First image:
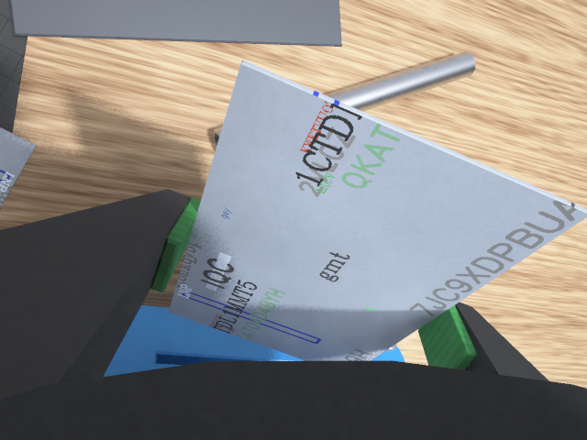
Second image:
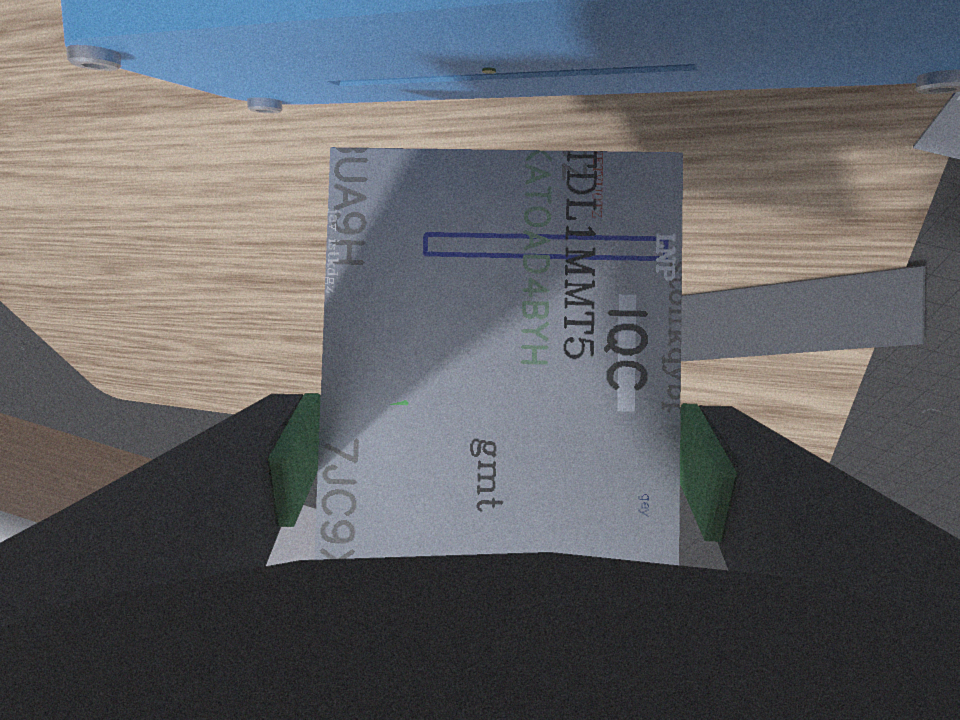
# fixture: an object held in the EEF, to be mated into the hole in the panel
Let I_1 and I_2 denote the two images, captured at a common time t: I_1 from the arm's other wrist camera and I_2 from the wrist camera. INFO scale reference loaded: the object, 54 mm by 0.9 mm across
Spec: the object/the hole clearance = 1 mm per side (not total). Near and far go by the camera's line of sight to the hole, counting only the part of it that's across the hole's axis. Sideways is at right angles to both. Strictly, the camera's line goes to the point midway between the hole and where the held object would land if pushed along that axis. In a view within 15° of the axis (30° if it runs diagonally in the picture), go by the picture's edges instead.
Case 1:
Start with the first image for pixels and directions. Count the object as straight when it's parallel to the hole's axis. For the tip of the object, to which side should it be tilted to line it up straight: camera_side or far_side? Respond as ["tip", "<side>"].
["tip", "camera_side"]
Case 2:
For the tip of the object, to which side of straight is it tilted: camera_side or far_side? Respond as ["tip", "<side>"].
["tip", "far_side"]
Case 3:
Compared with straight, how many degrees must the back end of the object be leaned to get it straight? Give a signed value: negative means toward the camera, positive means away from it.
+14.7°
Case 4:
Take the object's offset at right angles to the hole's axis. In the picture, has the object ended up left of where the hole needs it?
Yes
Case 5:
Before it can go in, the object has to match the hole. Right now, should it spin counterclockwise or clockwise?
counterclockwise
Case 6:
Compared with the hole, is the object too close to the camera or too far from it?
Too close
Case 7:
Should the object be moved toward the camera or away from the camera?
away from the camera
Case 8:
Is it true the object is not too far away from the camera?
Yes
